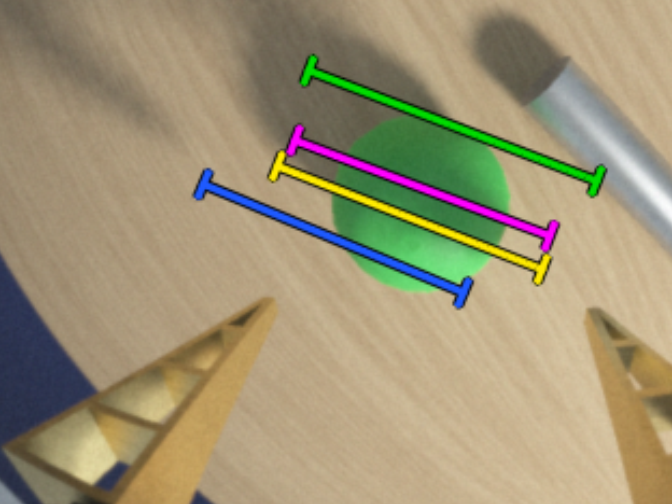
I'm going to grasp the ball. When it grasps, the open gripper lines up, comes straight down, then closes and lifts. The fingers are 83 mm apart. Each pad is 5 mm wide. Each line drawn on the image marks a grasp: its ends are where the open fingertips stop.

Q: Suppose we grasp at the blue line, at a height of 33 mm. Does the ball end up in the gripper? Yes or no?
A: No
